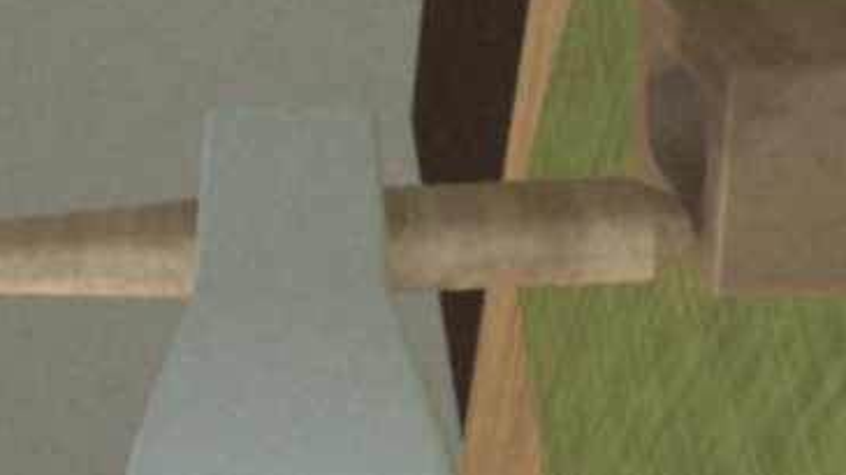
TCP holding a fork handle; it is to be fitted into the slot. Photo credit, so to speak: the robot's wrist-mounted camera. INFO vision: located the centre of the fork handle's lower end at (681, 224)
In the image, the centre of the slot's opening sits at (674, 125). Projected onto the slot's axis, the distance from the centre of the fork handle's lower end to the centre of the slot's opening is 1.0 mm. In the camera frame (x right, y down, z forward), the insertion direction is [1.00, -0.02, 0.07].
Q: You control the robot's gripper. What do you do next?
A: Tilt the fork handle's tail end 4° nearer to the camera, pivoting on its leading end. Turn it 6° clockwise, as seen from its tail end. Move the fork handle 9.0 mm toward the top of the picture and 4.2 mm further from the camera. Then push it straight in.
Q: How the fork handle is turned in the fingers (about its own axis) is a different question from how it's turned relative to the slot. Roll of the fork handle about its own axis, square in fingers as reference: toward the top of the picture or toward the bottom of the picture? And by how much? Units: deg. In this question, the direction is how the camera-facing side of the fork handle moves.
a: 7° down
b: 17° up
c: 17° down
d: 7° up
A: b
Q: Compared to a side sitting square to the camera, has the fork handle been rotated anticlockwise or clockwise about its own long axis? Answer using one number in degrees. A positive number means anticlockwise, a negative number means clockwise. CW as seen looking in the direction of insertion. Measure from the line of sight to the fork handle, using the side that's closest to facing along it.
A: -19
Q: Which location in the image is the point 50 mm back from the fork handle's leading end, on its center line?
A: (122, 250)
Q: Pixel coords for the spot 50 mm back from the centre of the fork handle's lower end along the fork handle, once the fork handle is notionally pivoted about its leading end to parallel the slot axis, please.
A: (120, 241)
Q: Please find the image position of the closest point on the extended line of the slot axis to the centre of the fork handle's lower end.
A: (664, 125)
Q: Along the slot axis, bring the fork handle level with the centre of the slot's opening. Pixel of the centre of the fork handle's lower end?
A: (692, 224)
